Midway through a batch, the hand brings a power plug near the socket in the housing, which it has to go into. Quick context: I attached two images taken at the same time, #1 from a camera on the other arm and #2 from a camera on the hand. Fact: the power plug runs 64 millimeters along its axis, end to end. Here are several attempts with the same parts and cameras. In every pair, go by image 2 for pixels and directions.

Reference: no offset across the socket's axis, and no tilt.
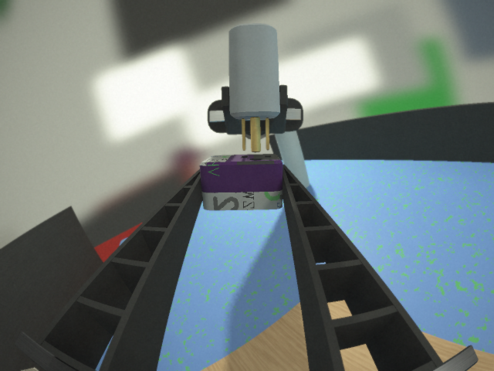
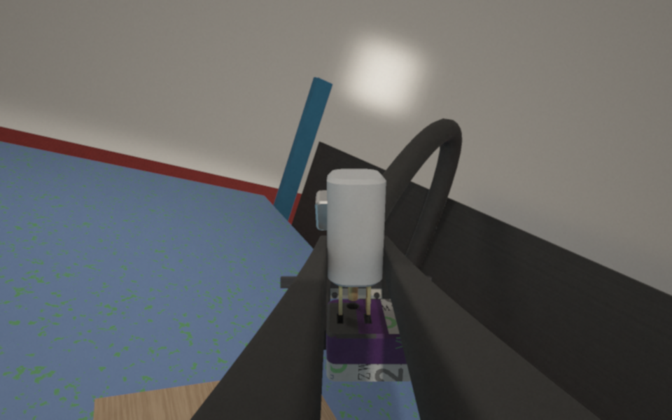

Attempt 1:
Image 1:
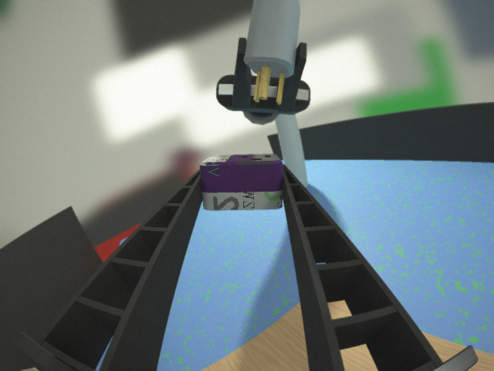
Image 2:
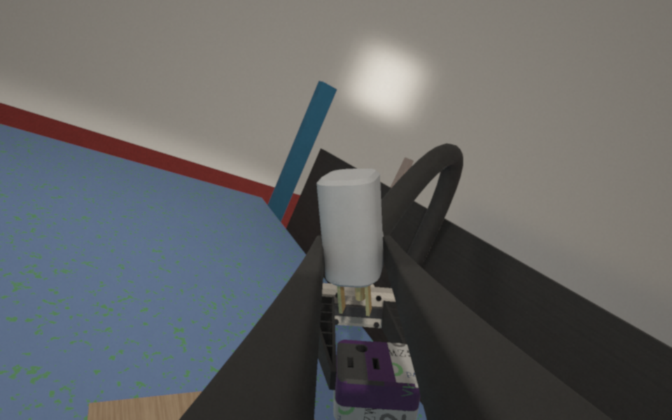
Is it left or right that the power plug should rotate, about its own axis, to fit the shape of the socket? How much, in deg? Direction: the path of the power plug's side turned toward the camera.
16° right
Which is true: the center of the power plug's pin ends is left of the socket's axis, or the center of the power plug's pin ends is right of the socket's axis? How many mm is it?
5.1 mm left
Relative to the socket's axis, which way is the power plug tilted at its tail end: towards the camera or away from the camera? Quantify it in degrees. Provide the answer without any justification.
2° towards
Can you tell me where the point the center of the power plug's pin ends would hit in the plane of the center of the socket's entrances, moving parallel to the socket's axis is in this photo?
(351, 358)
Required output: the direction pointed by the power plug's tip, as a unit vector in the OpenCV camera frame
[0.08, 0.96, 0.27]
